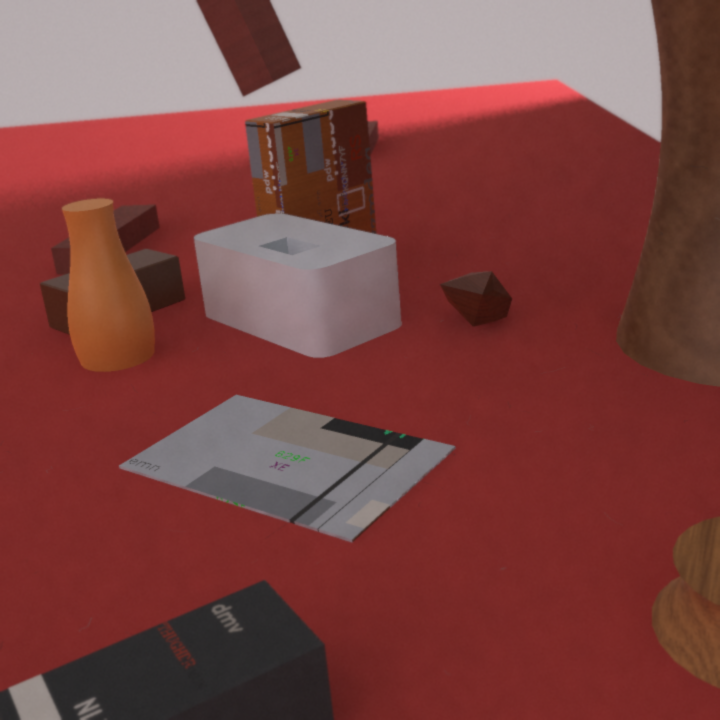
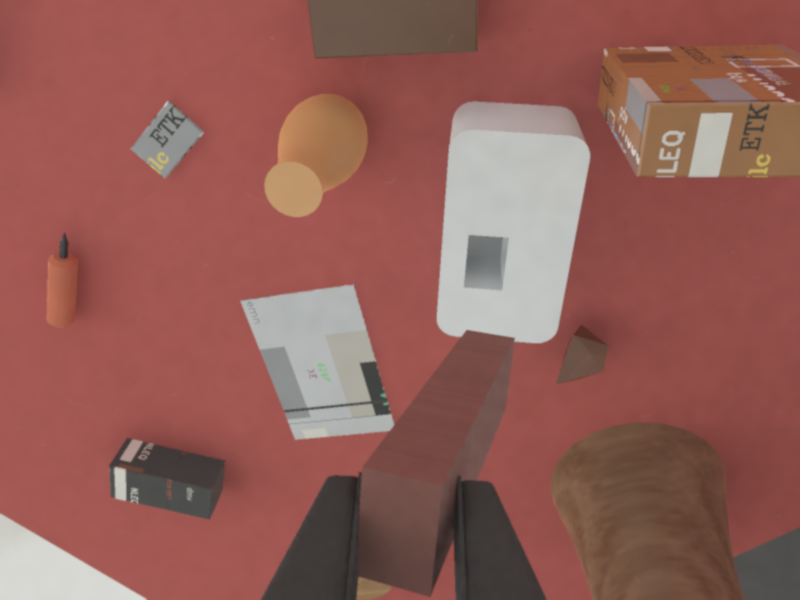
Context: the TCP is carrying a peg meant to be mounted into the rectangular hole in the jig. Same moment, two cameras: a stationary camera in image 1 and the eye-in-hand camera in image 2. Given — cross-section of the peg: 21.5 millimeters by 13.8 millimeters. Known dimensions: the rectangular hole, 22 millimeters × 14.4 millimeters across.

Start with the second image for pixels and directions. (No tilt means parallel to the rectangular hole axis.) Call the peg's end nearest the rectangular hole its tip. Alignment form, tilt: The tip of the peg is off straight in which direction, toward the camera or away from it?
The tip is off straight by 18° away from the camera.
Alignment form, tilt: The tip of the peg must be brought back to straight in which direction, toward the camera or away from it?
The tip must be brought back 18° toward the camera.
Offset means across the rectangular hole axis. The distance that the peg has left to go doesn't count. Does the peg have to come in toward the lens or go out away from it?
in
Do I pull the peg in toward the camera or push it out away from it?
Pull it in toward the camera, 1 mm.
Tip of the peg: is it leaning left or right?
Right.
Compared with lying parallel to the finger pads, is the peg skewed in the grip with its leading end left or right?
right
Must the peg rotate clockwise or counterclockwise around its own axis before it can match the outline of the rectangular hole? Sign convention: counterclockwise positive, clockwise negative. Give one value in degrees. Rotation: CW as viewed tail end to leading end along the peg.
-1
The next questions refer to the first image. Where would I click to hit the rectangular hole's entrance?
(289, 245)
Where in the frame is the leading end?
(272, 82)
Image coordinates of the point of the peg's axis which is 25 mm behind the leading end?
(240, 16)
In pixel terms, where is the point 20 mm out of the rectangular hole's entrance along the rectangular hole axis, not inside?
(283, 195)
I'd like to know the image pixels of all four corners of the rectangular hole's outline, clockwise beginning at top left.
(257, 246), (286, 237), (321, 245), (292, 255)
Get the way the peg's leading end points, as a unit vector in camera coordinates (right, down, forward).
[0.42, 0.86, 0.29]
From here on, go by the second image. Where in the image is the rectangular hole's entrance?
(485, 263)
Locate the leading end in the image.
(486, 369)
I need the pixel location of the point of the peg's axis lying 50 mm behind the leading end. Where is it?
(444, 444)
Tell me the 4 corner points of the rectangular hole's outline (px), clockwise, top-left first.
(468, 234), (509, 237), (502, 290), (463, 287)
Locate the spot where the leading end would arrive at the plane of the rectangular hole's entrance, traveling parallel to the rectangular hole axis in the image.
(485, 265)
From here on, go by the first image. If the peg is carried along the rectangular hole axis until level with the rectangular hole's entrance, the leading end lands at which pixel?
(290, 246)
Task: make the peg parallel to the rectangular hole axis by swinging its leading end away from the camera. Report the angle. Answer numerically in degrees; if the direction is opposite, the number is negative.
6
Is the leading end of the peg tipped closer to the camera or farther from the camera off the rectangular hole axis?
closer
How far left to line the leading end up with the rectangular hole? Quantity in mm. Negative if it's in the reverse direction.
1
